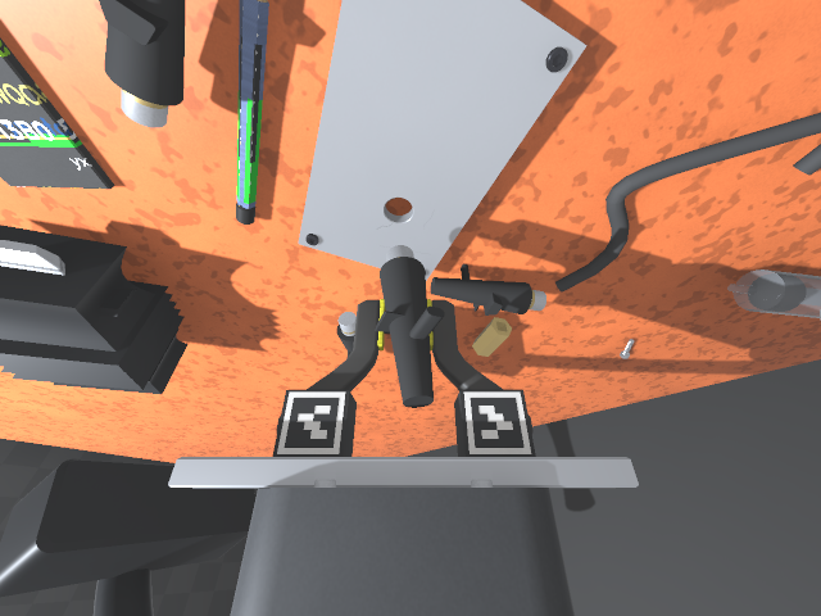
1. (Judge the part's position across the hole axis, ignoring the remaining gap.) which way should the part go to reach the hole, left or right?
left
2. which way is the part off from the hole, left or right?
right
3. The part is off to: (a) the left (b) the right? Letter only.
b
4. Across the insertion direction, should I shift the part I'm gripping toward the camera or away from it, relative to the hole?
I should shift it toward the camera.
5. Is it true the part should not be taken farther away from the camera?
Yes
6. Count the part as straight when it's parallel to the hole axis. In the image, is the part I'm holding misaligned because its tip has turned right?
No
